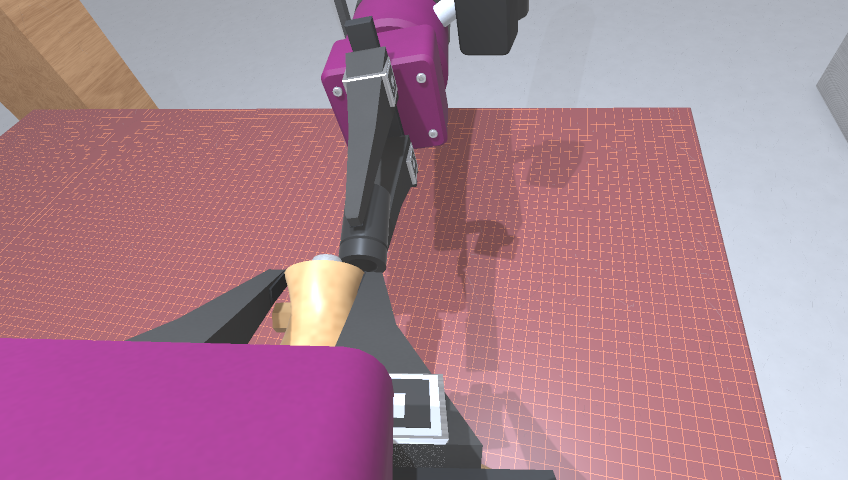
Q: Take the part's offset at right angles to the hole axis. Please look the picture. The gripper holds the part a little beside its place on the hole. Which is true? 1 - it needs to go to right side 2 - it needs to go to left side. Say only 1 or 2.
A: 1
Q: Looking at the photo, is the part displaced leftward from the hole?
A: Yes
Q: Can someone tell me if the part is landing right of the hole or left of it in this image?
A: It's landing left of it.
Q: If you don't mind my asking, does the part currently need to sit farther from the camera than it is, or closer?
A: farther
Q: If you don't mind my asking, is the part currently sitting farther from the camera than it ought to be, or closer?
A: closer
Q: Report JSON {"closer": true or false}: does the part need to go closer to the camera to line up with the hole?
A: {"closer": false}
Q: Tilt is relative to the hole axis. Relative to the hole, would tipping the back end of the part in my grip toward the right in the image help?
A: No
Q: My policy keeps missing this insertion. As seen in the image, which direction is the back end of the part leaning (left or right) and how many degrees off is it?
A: Right, 3 degrees
